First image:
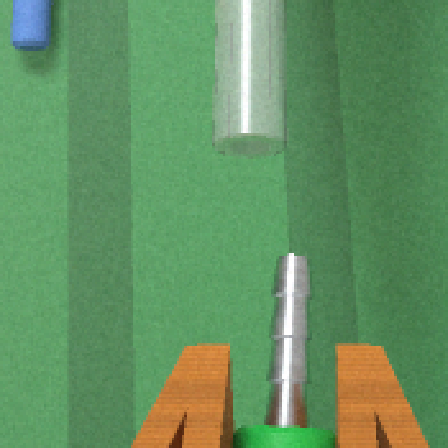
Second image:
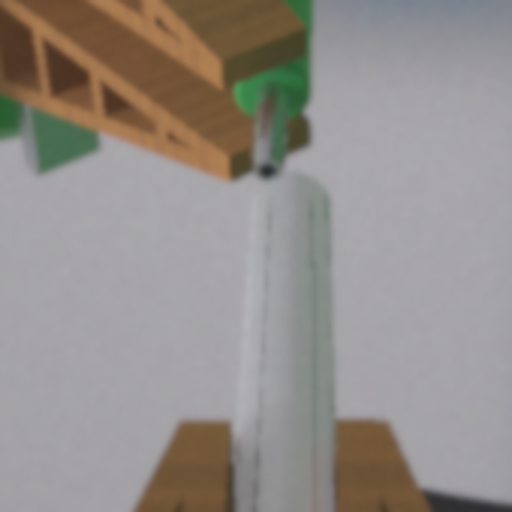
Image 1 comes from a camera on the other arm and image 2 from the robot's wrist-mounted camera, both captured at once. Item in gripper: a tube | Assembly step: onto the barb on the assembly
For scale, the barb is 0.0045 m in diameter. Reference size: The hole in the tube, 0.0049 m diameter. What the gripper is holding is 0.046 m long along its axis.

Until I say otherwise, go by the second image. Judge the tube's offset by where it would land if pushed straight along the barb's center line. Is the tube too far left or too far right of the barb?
right
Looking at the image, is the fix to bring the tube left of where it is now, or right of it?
The fix is to bring it left.
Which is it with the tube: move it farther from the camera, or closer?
Move it farther from the camera, 5.9 mm.
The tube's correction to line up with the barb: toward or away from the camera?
Away
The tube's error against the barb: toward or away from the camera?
Toward
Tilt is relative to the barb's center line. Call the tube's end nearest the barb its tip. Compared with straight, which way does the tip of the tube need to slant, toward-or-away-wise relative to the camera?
Toward the camera
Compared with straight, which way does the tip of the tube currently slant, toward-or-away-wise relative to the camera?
Away from the camera
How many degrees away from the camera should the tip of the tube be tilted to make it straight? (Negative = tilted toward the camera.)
-4°
